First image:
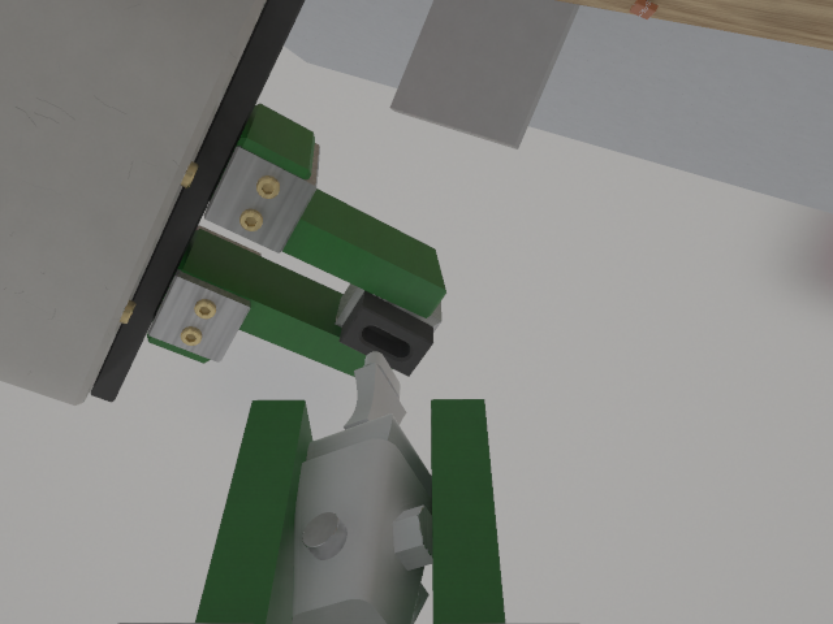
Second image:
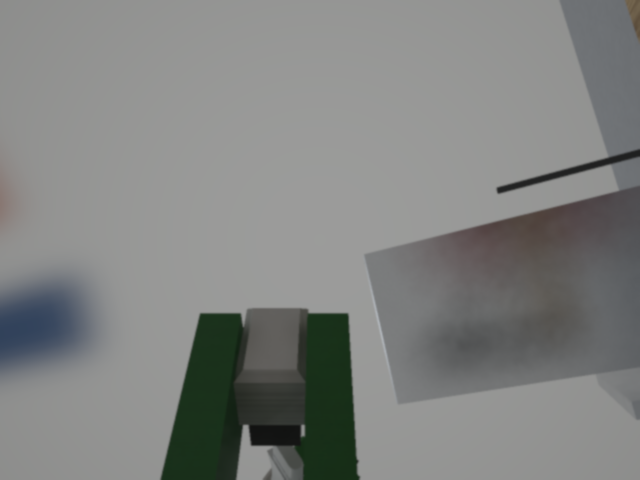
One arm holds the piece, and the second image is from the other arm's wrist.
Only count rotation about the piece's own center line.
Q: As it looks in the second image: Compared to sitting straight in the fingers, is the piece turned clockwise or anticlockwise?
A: clockwise

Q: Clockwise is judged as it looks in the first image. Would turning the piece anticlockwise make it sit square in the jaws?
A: no

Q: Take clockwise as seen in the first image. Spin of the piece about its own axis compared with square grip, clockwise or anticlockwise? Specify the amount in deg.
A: 25° anticlockwise
